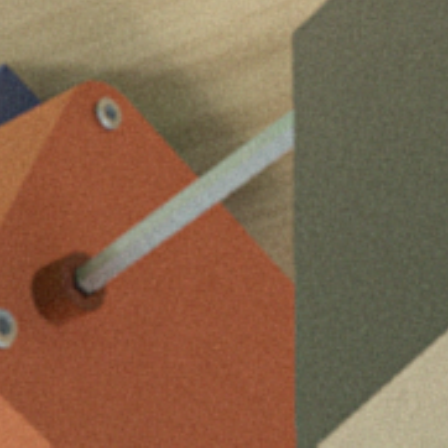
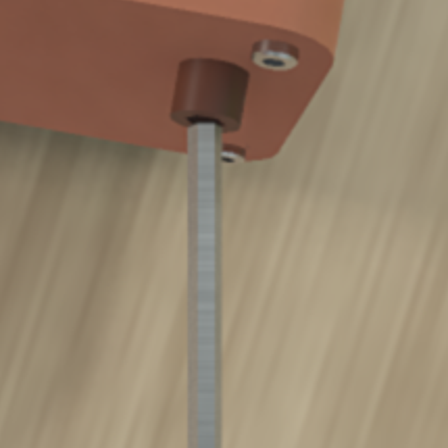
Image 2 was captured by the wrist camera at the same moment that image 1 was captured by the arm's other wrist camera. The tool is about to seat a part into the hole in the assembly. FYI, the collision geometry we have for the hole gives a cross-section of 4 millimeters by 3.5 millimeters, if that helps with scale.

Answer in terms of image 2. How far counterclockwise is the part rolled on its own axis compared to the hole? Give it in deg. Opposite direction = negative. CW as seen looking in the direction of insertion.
0.9
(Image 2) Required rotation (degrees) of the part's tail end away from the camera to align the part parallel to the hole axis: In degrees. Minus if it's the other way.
-0.8
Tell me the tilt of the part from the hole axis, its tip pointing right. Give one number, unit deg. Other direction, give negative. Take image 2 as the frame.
-9.9
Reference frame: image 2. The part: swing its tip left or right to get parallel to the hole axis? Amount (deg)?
9.9° right
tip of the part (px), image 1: (86, 279)
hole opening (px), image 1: (84, 281)
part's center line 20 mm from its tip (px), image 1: (198, 197)
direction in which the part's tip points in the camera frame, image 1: [-0.65, 0.57, 0.50]
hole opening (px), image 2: (205, 121)
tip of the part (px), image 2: (204, 125)
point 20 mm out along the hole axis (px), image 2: (168, 328)
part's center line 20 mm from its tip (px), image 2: (204, 336)
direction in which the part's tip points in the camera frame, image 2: [0.00, -1.00, 0.00]
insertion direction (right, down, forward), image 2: [0.17, -0.98, 0.01]
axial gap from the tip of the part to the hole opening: 0 mm
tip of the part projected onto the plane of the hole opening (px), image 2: (205, 121)
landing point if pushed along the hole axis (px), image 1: (84, 280)
